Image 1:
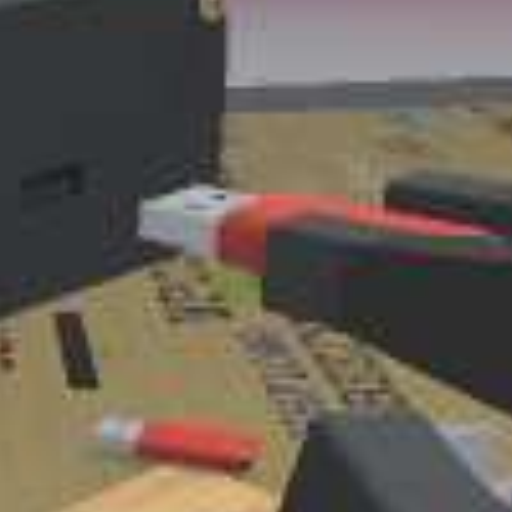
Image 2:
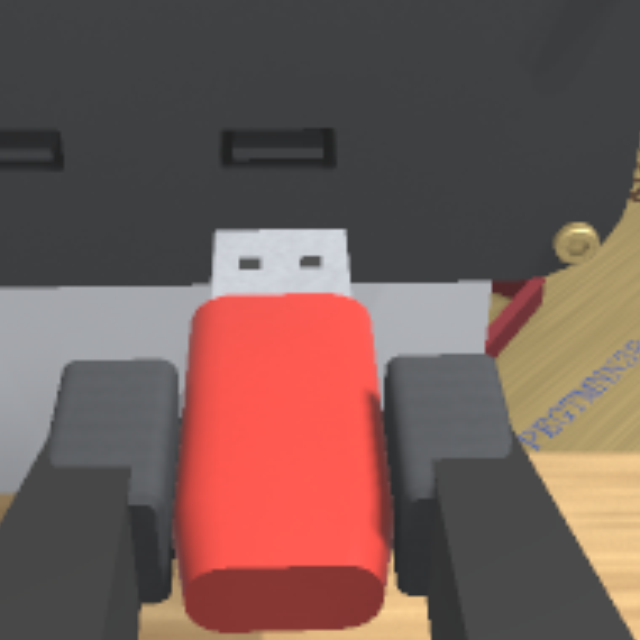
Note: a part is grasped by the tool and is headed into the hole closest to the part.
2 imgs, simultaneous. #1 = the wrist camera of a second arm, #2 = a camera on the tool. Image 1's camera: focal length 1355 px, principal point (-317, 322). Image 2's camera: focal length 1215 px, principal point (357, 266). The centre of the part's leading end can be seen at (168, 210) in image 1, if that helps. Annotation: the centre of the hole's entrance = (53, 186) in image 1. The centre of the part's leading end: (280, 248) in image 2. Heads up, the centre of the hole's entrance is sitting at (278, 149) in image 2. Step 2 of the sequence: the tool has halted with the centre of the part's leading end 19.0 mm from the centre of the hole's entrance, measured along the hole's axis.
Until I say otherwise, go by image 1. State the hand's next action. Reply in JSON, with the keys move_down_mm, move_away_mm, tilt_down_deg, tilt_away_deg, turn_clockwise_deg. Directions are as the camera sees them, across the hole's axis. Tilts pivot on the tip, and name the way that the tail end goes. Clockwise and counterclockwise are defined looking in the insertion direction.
{"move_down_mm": 0.0, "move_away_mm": -0.1, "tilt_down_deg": 0, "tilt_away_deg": 0, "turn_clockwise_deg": 0}
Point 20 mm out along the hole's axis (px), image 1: (173, 211)
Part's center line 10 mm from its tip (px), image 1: (236, 224)
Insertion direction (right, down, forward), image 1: [-0.57, -0.25, 0.79]
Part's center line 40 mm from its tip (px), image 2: (284, 583)
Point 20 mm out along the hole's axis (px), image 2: (279, 254)
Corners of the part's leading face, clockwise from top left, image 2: (214, 228), (345, 227), (344, 268), (216, 269)
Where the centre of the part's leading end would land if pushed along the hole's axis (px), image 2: (279, 149)
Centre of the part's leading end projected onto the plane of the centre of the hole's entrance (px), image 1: (54, 186)
